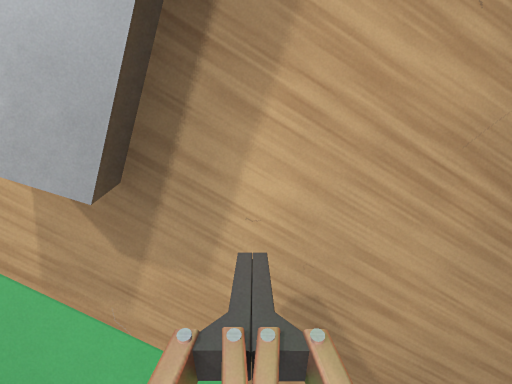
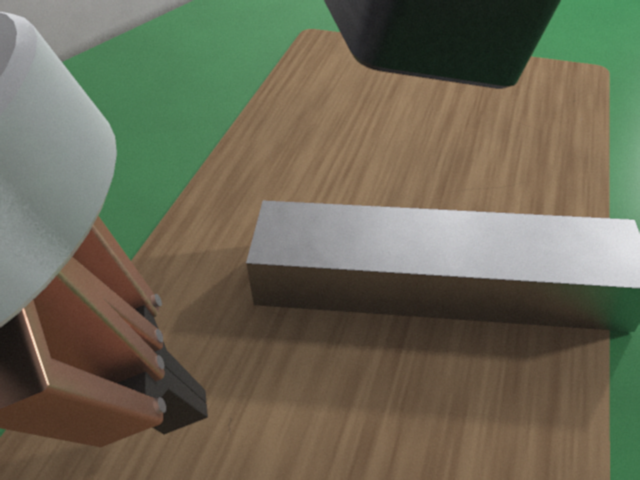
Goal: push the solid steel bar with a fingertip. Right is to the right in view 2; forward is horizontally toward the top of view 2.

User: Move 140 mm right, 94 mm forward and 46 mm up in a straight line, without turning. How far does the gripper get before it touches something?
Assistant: All the way
